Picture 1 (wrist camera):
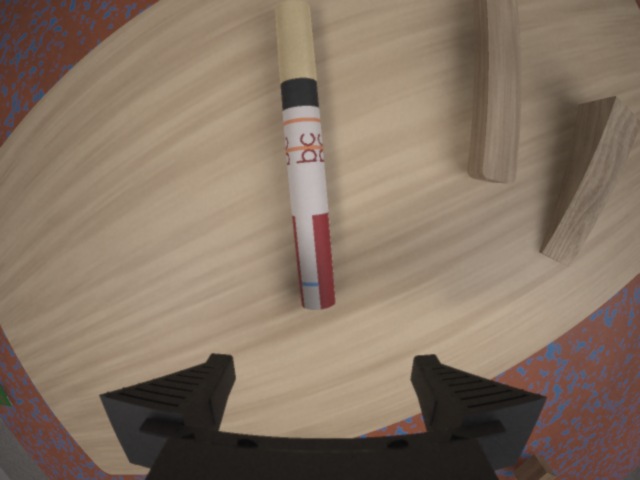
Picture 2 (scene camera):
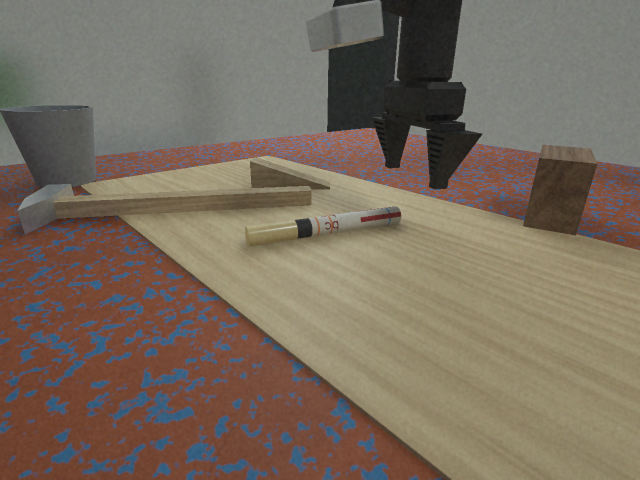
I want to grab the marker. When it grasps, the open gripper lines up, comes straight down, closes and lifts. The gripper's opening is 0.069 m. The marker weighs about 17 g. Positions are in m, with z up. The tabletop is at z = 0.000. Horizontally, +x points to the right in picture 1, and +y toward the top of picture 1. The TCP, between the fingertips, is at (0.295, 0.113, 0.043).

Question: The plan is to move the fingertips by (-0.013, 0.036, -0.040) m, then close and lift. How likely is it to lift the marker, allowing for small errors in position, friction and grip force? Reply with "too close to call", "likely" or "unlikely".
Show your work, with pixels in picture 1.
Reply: Open fingertips: (223, 255) and (369, 256)
Their height above the table: 0.003 m
Way in: clear.
The fingers overlap it by 0.013 m from their tips.
Width at the pads: 0.015 m
Once gripped, the pads press on it head-on.
Weight: about 17 g
Center of mass: (304, 148), 0.049 m horizontally from the middle of where it's gripped
The pads can hold that.
Answer: likely
